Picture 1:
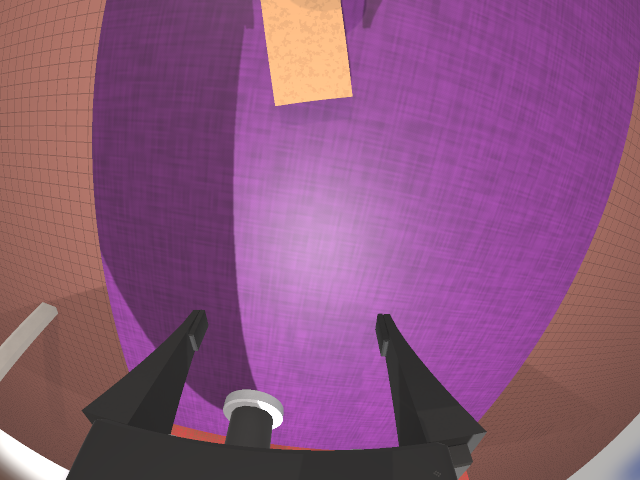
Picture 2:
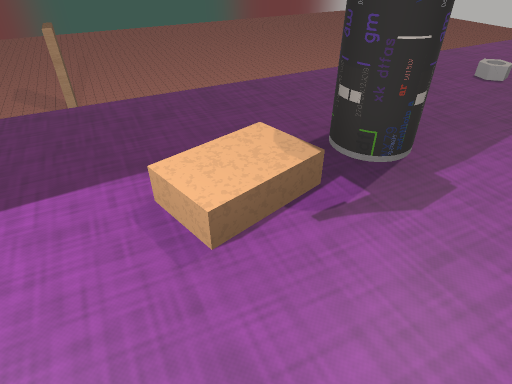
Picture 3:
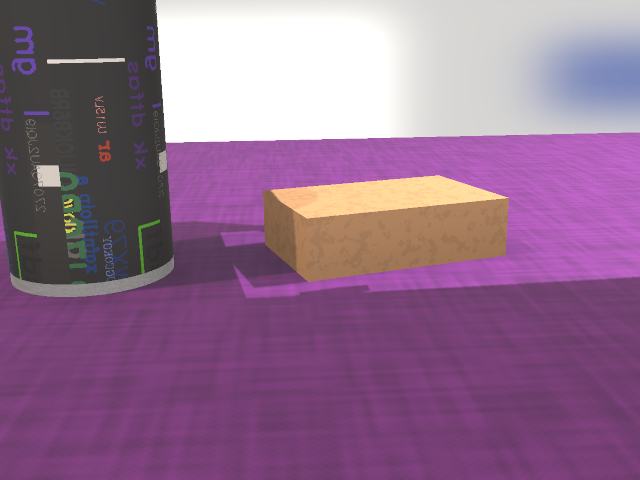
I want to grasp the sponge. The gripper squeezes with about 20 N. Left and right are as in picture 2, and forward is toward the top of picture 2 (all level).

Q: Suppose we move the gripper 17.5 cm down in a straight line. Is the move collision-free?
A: Yes.
